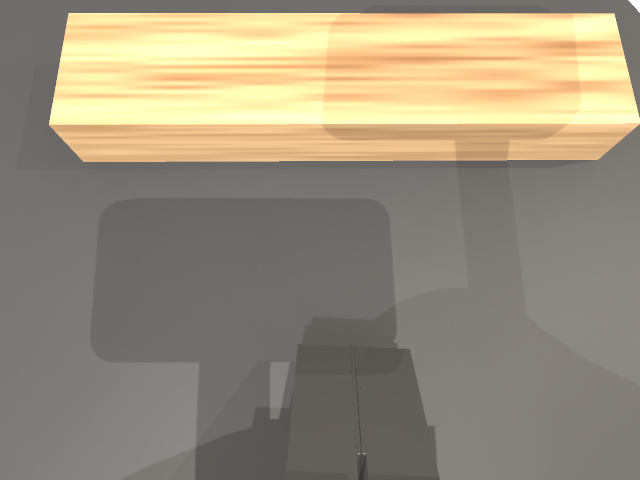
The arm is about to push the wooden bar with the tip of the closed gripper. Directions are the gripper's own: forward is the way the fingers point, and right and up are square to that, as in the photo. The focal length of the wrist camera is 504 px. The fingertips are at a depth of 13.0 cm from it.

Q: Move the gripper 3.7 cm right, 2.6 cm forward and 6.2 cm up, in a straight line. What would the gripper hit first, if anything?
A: Nothing

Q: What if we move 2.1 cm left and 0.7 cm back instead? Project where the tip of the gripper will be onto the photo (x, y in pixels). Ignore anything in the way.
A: (265, 379)

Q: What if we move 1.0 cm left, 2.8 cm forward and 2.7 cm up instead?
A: (319, 224)

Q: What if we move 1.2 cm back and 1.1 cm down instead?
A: (350, 431)
